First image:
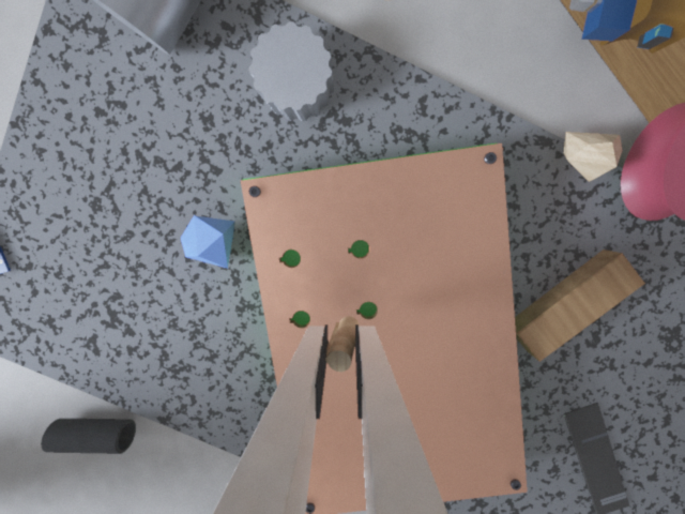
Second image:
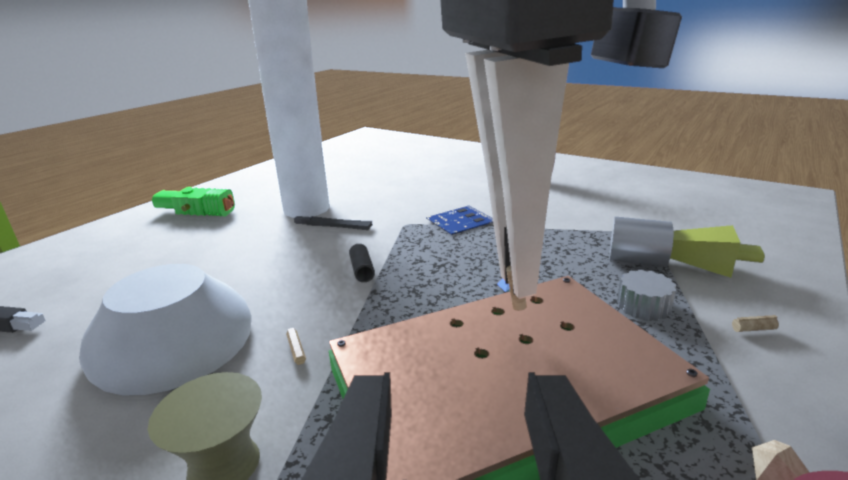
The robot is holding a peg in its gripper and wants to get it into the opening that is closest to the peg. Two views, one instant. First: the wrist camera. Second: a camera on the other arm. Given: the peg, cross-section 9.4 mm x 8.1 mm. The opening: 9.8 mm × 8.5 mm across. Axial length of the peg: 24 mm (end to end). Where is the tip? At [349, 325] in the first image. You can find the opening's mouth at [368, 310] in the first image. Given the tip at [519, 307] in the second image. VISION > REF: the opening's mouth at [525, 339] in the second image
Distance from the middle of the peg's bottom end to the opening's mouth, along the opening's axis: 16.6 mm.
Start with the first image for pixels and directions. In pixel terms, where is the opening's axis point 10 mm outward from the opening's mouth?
[369, 318]

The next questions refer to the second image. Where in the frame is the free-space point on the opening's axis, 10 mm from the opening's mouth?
[526, 325]

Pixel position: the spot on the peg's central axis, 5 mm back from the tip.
[518, 299]

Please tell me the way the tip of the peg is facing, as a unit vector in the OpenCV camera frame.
[0.20, 0.92, 0.34]

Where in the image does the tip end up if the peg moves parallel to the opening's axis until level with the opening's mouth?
[518, 331]

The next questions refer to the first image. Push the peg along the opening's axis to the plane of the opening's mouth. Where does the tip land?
[349, 311]

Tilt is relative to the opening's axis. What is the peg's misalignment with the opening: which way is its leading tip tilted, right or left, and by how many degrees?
Right, 8 degrees

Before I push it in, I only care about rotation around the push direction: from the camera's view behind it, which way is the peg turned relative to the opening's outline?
Clockwise

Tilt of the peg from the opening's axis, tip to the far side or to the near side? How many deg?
7 degrees to the near side

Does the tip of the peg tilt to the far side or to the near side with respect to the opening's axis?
near side
